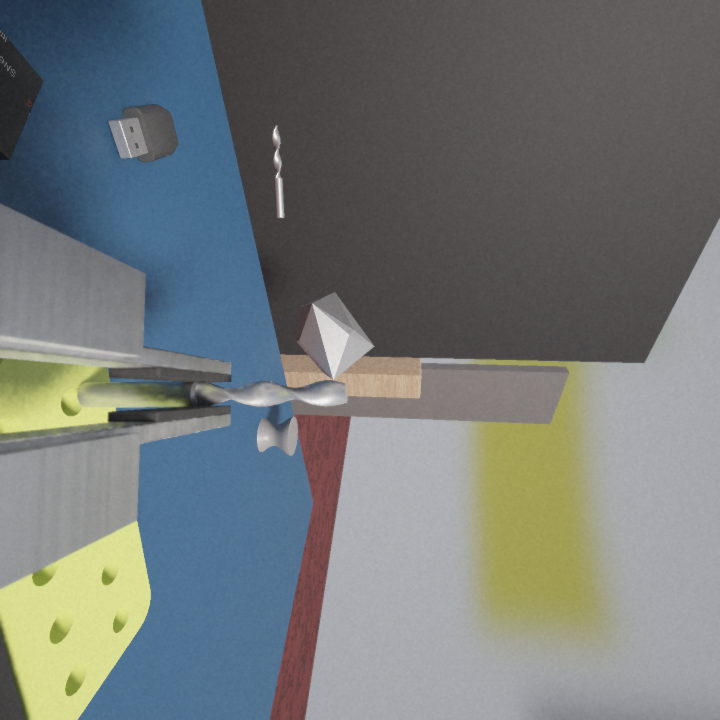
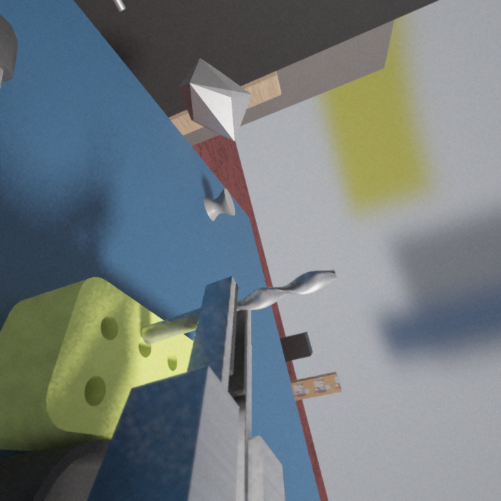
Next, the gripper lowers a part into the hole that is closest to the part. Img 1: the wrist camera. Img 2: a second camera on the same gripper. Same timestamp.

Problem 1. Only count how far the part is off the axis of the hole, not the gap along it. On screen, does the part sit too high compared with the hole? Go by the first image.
Yes
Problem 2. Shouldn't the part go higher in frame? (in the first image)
No
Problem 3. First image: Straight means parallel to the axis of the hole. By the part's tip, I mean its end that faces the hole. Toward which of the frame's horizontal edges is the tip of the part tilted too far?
Toward the bottom edge
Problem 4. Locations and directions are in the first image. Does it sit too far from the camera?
Yes.
